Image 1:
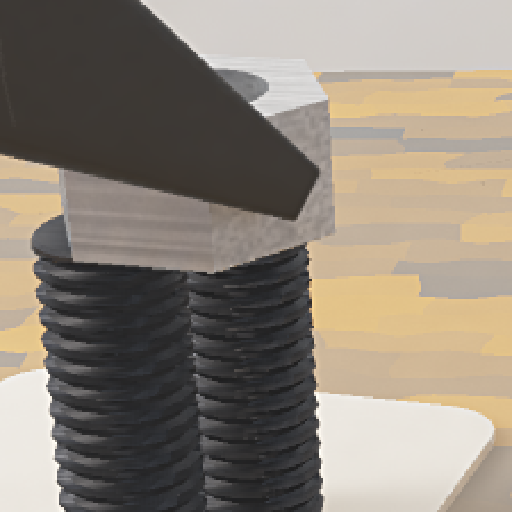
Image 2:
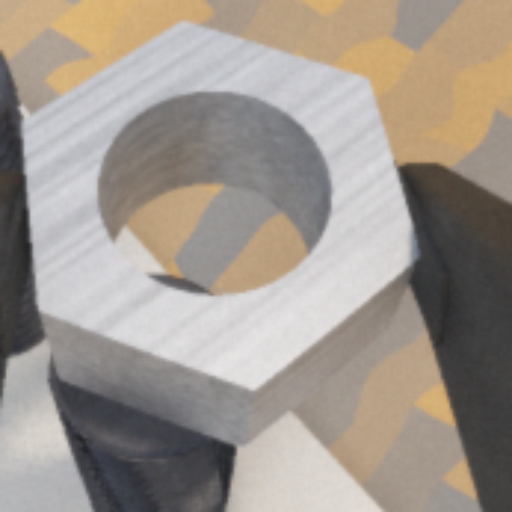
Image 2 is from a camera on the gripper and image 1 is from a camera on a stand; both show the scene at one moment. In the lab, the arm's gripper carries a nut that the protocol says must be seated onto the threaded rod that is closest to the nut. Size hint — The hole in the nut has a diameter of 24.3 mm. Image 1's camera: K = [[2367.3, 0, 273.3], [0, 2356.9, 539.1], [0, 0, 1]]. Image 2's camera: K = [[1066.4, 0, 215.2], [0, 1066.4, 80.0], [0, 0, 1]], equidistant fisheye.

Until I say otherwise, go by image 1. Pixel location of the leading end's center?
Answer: (196, 224)
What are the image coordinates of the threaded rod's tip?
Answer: (107, 228)
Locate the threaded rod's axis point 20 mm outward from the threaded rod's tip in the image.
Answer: (95, 98)
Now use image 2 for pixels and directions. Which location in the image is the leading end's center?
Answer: (210, 272)
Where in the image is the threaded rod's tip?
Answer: (149, 360)
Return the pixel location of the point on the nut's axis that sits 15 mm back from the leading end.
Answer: (213, 212)
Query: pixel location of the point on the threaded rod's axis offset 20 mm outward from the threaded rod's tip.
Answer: (143, 289)
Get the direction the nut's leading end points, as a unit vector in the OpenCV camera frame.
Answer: [-0.03, 0.58, 0.81]
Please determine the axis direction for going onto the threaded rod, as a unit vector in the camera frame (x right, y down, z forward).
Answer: [-0.03, 0.58, 0.81]
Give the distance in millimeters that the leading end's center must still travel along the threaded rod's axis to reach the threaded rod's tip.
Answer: 0.2 mm
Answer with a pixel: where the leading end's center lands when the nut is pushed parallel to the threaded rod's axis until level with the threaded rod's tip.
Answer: (210, 272)
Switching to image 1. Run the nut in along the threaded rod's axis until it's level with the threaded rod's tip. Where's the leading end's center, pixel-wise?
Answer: (196, 225)
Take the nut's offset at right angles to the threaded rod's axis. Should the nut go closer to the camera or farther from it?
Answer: Farther
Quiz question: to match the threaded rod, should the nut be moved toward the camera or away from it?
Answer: Away from it
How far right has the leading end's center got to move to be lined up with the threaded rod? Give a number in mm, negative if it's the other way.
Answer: -13.3
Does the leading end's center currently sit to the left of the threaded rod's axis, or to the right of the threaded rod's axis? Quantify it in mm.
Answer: Right, 13.3 mm
